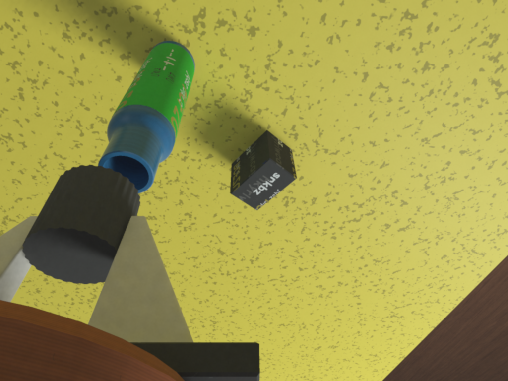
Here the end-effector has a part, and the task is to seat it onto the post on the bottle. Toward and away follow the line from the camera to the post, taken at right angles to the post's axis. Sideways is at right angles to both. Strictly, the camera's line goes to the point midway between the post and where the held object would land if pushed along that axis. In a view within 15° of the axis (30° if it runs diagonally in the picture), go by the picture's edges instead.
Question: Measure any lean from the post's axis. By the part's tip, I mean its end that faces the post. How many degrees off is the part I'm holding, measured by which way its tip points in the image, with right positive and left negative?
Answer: -2°
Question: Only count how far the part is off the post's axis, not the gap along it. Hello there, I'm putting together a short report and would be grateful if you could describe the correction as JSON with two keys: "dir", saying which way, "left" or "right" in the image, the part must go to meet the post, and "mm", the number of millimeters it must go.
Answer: {"dir": "right", "mm": 4.7}
